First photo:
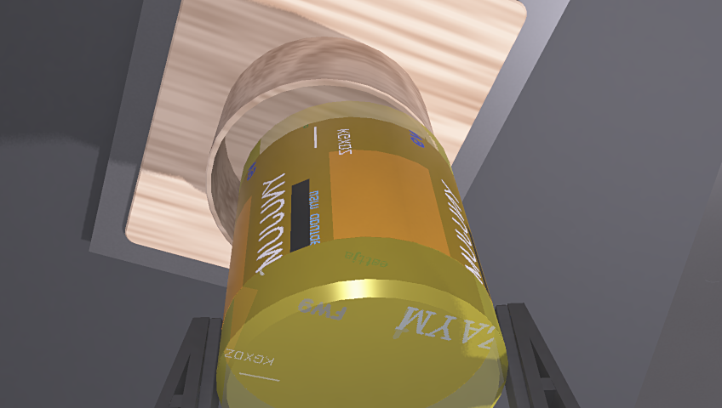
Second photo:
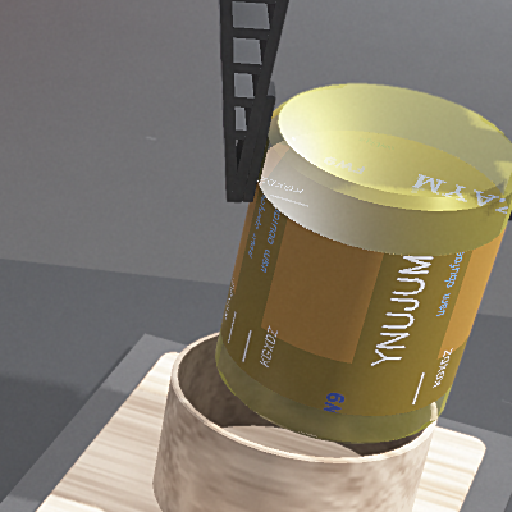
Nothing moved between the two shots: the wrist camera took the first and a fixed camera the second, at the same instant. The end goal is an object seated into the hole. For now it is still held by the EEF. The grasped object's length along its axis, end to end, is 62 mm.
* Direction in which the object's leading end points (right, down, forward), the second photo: [-0.06, 0.78, 0.63]
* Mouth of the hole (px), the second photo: (302, 389)

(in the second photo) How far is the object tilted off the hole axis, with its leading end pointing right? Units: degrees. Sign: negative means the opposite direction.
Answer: -2

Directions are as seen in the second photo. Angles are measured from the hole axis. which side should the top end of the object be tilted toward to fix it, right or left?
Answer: left
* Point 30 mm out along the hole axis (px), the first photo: (325, 262)
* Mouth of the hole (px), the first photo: (325, 191)
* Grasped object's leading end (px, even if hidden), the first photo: (347, 189)
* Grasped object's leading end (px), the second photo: (327, 378)
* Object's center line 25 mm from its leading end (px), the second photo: (353, 287)
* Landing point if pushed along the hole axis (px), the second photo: (325, 387)
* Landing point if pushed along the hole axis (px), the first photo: (346, 184)
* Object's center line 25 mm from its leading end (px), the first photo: (352, 256)

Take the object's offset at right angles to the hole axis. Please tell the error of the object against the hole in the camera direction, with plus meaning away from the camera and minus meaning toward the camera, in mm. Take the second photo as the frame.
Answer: +2.8 mm

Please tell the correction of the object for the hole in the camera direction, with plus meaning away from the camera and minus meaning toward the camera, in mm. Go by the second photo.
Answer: -2.8 mm

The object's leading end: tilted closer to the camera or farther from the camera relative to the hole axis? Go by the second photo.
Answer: Farther

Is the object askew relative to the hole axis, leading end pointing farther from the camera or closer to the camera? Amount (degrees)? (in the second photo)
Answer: 5° farther
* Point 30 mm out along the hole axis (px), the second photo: (328, 273)
